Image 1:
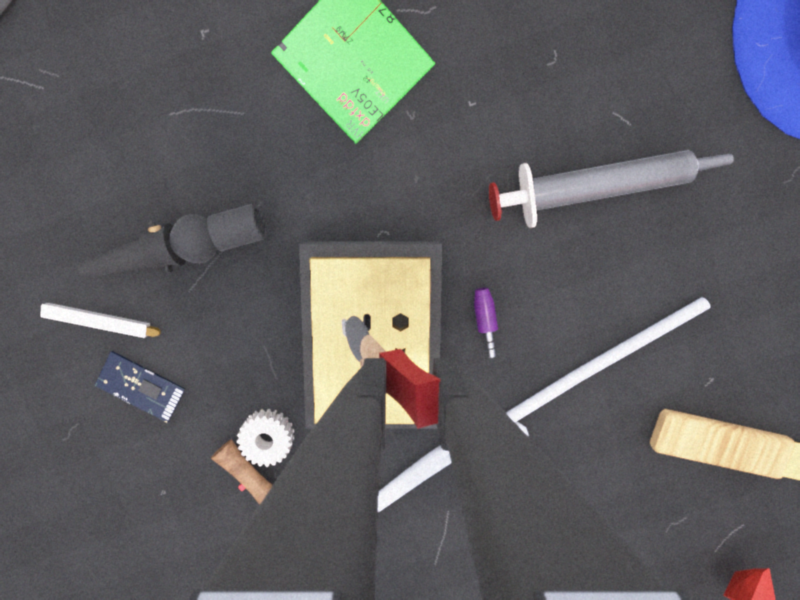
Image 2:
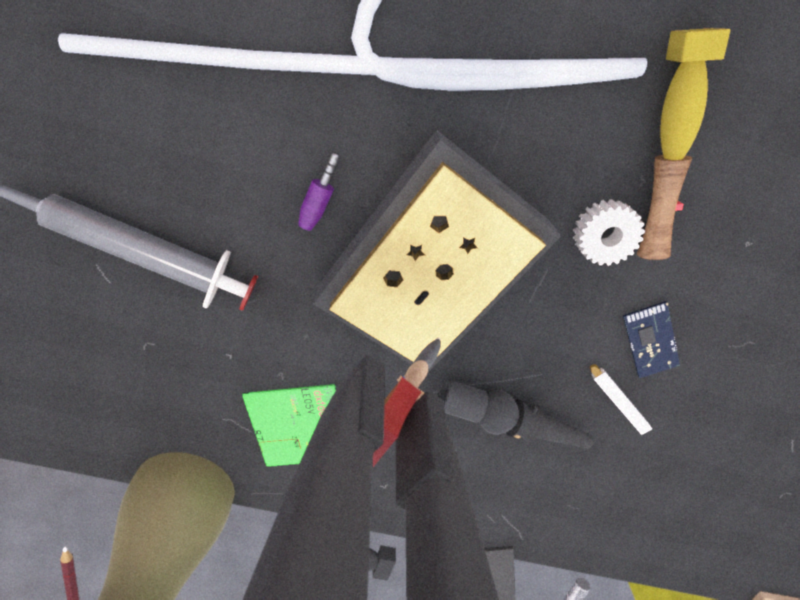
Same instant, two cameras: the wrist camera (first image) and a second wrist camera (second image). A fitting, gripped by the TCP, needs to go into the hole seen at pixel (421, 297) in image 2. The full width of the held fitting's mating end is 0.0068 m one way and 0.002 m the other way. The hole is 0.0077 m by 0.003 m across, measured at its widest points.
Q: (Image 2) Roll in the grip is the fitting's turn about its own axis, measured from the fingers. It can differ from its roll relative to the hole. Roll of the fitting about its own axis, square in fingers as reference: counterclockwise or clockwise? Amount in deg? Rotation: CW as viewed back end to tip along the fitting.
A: 4° counterclockwise

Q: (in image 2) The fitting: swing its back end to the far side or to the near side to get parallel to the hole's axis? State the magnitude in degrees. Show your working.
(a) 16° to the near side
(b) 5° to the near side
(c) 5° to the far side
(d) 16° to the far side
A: Tip at (434, 344)
50 mm back along its center line: (401, 398)
If it were straight, that would be at (446, 438)
The difference has a component of 35.9 px to the near side
At about 2.56 px/mm, that's 35.9 / 2.56 = 14.0 mm
Its back end leans asin(14.0 / 50) = 16° that way, so its tip points to the far side
Final answer: d

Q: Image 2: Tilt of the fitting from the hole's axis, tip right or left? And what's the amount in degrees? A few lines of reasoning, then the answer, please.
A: Tip at (434, 344)
50 mm back along its center line: (401, 398)
If it were straight, that would be at (446, 438)
The difference has a component of 40.0 px left
At about 3.37 px/mm, that's 40.0 / 3.37 = 11.9 mm
Its back end leans asin(11.9 / 50) = 14° that way, so its tip points right
Final answer: 14° right

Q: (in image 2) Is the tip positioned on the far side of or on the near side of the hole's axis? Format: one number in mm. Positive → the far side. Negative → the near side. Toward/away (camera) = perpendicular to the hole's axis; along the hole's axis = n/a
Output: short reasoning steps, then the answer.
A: Image 2: tip at (434, 344), hole at (421, 297)
Image 1: tip at (344, 326), hole at (367, 322)
Let g be the gap along the axis, d the offset away from image 2's camera, and s the offset to the right in image 2
s ≈ 3.1 mm
In image 2 it looks 18.2 mm out along the axis: 0.49 g + 0.87 d - 0.01 s = 18.2
In image 1 it looks 3.4 mm out along the axis: 0.23 g - 0.55 d + 0.8 s = 3.4
Solving: g = 23.1 mm, d = 8.0 mm
Final answer: 8.0
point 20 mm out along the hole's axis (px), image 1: (364, 333)
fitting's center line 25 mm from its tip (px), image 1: (364, 344)
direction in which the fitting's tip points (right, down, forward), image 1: [-0.37, -0.21, 0.91]
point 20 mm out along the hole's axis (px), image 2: (424, 323)
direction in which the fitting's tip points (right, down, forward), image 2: [0.28, -0.24, 0.93]
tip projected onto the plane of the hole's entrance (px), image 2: (430, 313)
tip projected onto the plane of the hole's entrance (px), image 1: (349, 314)
